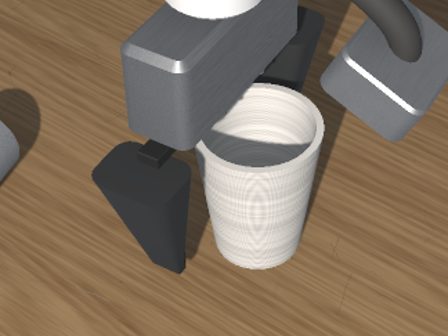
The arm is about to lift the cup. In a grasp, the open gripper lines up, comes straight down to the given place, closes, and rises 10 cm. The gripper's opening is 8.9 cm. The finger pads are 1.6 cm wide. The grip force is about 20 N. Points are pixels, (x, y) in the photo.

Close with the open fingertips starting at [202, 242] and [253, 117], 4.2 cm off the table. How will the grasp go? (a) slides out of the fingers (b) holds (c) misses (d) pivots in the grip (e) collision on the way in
b
